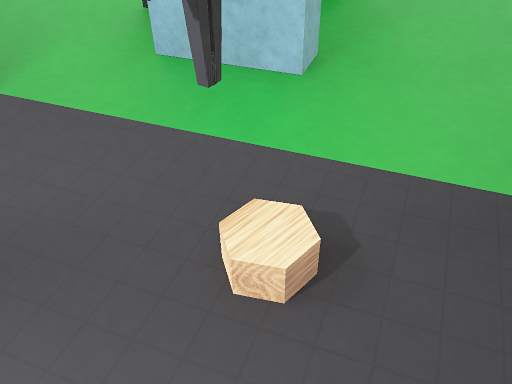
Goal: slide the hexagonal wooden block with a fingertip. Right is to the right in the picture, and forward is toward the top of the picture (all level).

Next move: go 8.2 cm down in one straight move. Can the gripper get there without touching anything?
Yes
